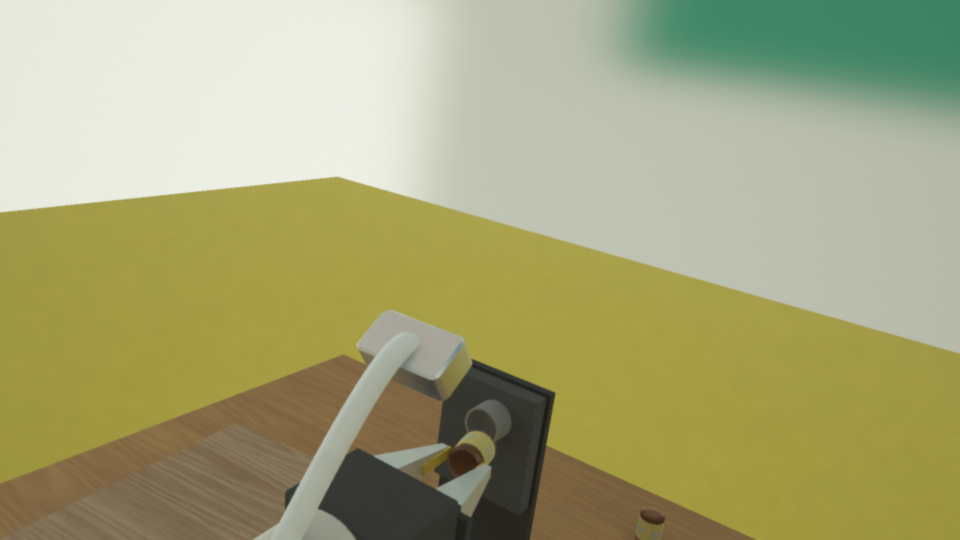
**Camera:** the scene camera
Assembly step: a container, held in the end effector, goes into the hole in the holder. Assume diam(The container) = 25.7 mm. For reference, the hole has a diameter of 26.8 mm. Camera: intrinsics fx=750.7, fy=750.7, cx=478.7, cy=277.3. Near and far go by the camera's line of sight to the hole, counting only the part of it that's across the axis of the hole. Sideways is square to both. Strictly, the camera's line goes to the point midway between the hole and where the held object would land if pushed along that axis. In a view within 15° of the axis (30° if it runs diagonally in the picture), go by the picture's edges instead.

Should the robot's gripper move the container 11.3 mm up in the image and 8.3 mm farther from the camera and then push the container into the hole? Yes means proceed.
No. Swing the container's tail end 7° up in the image and 13° farther from the camera, pivoting on its leading end. Then make that move, and guide it straight in.

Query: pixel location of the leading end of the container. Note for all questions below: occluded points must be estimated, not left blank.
[480, 445]

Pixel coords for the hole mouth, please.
[481, 426]

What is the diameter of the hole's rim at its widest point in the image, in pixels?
36 px

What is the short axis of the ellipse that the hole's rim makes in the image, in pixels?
27 px

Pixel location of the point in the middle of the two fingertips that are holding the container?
[466, 459]

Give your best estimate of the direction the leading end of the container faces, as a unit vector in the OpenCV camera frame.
[0.33, -0.17, 0.93]

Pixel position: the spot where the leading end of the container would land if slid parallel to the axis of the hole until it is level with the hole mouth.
[496, 435]
